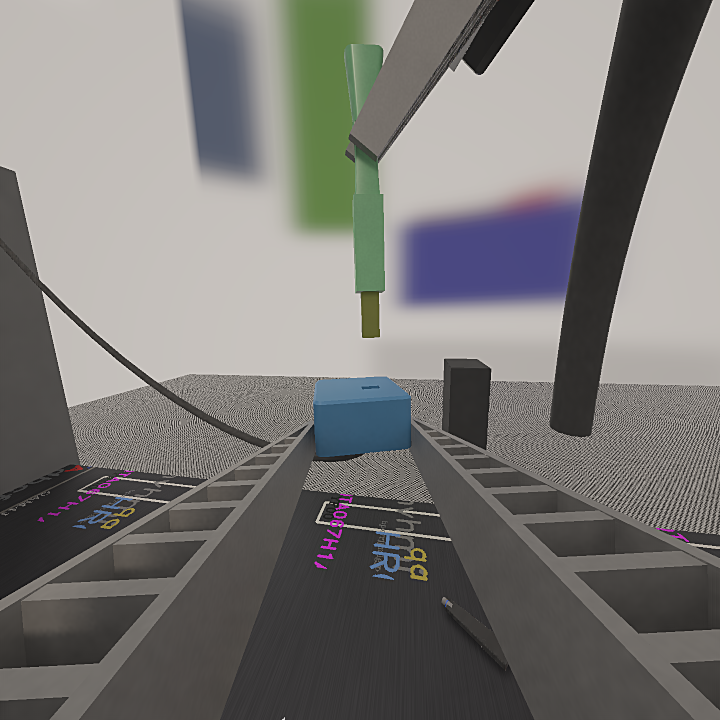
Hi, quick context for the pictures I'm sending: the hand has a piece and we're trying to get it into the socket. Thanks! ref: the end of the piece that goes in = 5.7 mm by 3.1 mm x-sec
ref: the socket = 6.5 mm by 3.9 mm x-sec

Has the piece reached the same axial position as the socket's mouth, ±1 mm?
no

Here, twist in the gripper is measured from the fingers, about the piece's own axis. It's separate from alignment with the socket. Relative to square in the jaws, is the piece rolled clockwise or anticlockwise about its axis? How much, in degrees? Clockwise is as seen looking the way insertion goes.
Hard to tell from this view: somewhere between 14.0° clockwise and 14.0° anticlockwise. A closer look or another angle would help.
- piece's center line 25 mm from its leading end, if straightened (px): [368, 259]
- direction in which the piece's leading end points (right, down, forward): [0.03, 0.99, 0.14]
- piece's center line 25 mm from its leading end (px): [368, 259]
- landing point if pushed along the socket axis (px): [372, 391]
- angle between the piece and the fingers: 33.9°
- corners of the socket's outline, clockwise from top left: [361, 386], [378, 385], [380, 388], [362, 389]

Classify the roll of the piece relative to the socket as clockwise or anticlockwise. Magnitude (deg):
Unclear from this view: somewhere between 19.0° clockwise and 9.0° anticlockwise. I'd look again from closer, or from another side.

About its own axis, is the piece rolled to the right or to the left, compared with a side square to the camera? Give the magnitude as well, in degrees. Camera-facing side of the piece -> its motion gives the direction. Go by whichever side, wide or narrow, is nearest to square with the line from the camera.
Can't tell exactly from this view: somewhere between 9.0° left and 18.0° right. I'd look again from closer, or from another side.

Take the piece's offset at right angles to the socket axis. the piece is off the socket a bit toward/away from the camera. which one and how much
toward, 5.5 mm
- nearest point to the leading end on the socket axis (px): [369, 336]
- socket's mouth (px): [370, 387]
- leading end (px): [370, 337]
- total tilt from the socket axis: 0.0°
